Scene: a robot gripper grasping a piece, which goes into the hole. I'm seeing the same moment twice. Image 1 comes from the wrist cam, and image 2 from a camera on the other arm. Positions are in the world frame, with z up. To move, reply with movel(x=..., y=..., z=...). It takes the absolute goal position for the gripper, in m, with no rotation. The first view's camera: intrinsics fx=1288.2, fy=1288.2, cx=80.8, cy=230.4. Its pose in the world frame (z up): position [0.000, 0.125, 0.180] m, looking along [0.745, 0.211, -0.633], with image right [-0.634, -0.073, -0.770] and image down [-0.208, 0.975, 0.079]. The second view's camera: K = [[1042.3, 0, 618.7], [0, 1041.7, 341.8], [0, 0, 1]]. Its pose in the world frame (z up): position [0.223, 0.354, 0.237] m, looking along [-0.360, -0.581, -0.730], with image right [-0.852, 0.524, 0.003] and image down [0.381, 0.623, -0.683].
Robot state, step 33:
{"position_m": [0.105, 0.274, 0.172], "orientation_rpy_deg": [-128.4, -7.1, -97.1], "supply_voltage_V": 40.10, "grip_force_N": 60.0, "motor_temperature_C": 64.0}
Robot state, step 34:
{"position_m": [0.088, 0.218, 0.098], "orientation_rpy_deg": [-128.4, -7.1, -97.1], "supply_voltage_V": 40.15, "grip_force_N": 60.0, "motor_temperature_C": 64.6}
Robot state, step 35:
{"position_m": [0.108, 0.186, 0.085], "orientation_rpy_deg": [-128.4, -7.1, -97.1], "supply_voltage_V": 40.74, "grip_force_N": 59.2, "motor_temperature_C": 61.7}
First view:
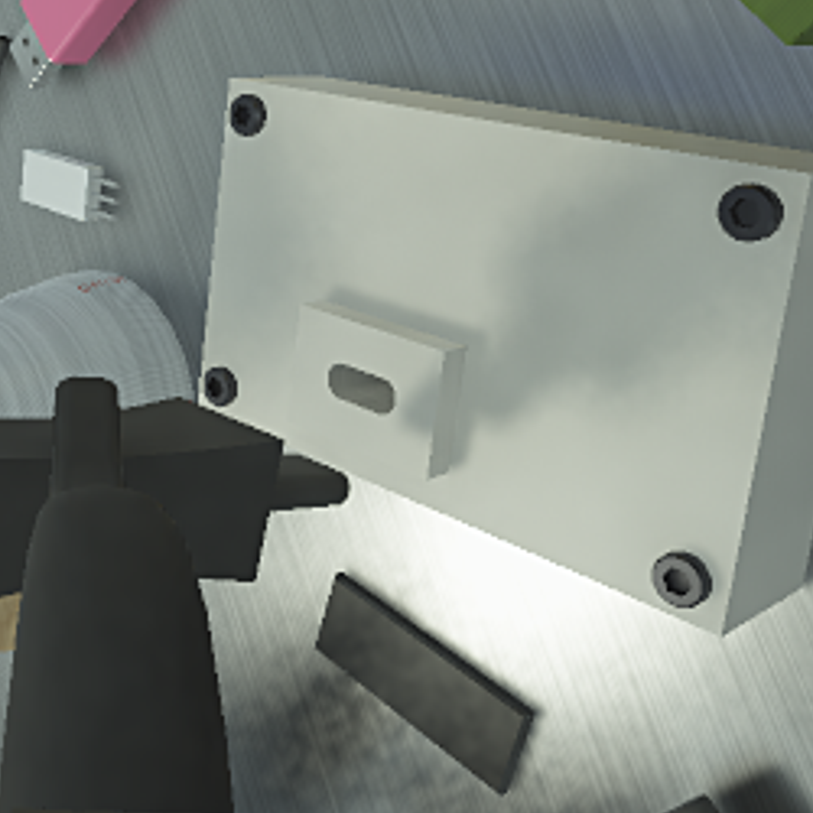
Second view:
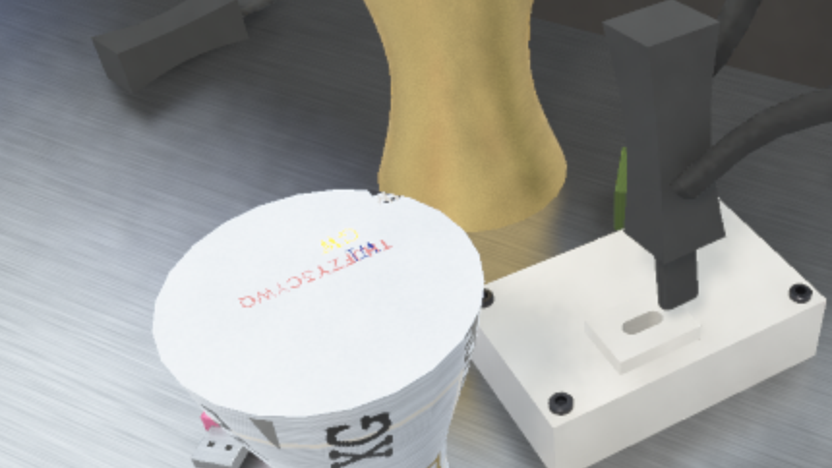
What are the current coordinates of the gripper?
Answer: [0.108, 0.186, 0.085]
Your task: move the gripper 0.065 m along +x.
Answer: movel(x=0.173, y=0.186, z=0.085)
